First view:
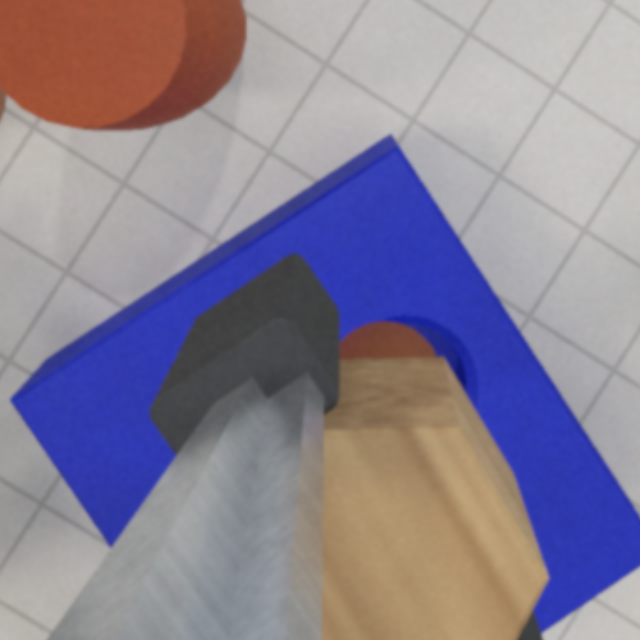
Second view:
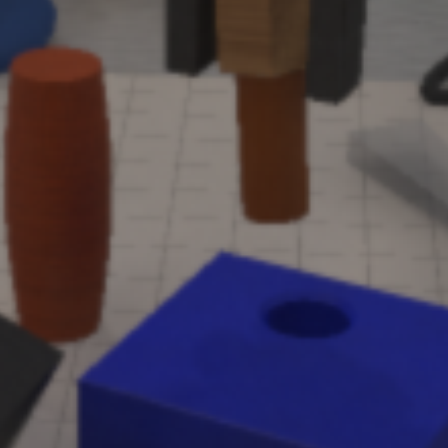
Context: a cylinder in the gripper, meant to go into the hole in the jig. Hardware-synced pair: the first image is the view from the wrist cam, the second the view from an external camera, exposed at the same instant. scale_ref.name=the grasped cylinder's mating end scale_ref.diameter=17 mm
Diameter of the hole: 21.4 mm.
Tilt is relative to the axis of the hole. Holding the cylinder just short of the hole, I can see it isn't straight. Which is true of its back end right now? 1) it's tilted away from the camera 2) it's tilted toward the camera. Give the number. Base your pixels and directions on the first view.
2
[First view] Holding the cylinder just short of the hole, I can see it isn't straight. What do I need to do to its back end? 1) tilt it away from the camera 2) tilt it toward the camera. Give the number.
1
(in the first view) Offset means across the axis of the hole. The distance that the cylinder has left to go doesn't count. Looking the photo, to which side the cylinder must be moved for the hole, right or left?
Right
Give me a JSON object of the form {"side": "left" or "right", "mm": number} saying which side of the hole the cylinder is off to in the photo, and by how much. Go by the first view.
{"side": "left", "mm": 3.1}
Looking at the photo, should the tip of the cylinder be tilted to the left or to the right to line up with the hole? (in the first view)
To the left.
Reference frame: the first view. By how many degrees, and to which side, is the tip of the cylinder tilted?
2° to the right
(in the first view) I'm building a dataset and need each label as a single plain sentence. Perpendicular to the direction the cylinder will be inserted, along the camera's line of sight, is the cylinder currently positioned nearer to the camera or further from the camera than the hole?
It is positioned nearer to the camera.
